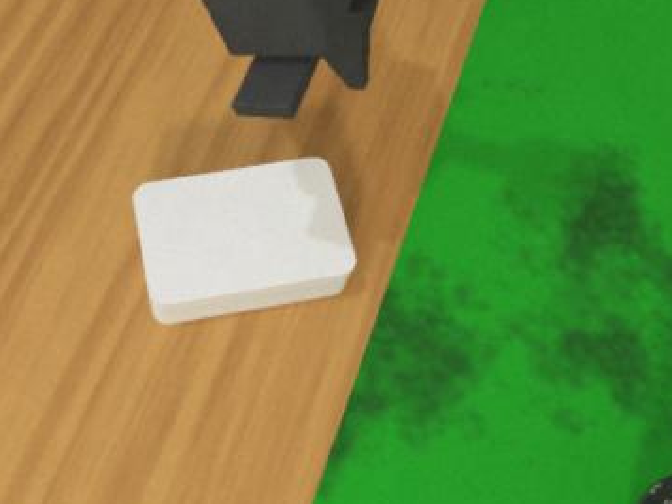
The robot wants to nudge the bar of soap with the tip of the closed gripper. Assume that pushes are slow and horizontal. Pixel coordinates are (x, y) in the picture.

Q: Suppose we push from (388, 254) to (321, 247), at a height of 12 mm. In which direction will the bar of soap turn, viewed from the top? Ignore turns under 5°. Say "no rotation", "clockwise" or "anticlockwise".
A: no rotation
